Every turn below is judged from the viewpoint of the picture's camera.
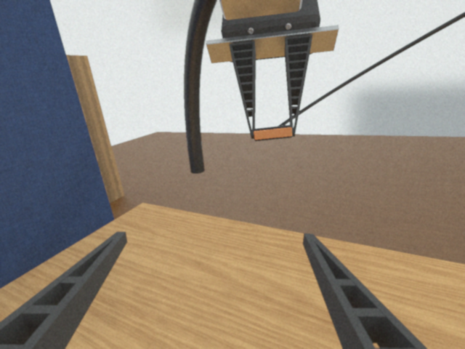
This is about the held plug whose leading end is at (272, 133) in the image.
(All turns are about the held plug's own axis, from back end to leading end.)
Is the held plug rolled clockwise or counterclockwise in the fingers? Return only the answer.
counterclockwise
